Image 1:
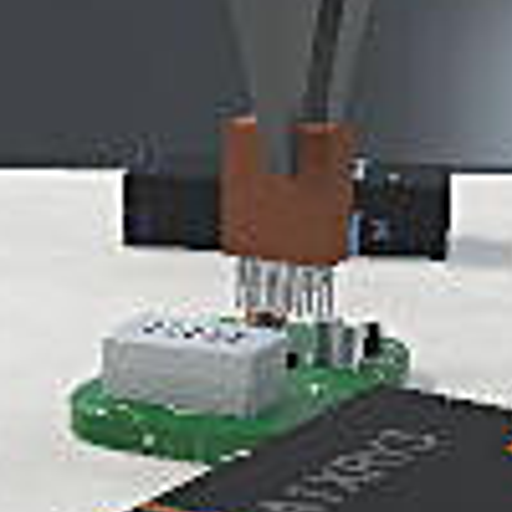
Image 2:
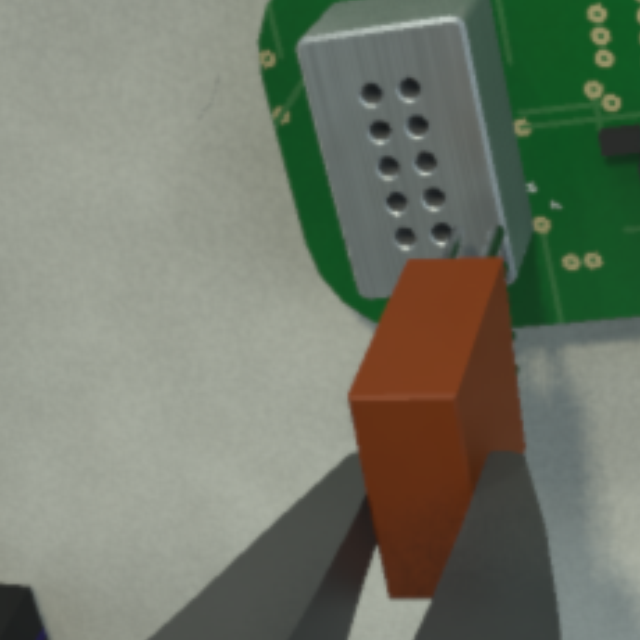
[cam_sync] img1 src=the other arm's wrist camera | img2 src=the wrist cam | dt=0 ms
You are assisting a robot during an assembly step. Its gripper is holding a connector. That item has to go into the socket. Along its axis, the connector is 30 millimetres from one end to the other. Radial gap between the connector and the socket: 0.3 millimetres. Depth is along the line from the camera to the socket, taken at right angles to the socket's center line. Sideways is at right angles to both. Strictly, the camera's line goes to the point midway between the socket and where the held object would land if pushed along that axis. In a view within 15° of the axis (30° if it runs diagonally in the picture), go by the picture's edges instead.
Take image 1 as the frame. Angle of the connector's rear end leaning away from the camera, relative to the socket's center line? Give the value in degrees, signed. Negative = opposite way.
1
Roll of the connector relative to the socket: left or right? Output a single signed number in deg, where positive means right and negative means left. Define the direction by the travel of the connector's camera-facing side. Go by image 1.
-6
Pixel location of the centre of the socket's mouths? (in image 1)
x=195, y=332
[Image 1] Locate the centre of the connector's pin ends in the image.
x=283, y=313
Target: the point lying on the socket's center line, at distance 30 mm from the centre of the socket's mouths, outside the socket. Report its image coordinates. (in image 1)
x=198, y=144
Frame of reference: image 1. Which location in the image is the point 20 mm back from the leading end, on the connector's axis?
x=287, y=188
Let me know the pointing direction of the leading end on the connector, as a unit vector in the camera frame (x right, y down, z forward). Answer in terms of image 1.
[-0.04, 0.98, 0.20]
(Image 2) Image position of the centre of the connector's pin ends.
x=486, y=302
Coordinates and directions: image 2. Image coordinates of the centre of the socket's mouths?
x=406, y=165
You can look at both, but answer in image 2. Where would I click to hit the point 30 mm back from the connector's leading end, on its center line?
x=420, y=503
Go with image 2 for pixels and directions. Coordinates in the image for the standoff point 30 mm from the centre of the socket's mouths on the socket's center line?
x=307, y=338
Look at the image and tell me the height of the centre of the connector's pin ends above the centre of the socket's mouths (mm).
3 mm
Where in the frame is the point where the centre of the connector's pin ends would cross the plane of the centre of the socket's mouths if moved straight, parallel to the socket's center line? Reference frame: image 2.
x=493, y=284
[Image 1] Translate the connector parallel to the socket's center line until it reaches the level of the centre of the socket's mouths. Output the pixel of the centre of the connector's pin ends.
x=282, y=334
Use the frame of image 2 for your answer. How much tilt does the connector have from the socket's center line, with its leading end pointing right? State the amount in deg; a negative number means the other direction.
-1
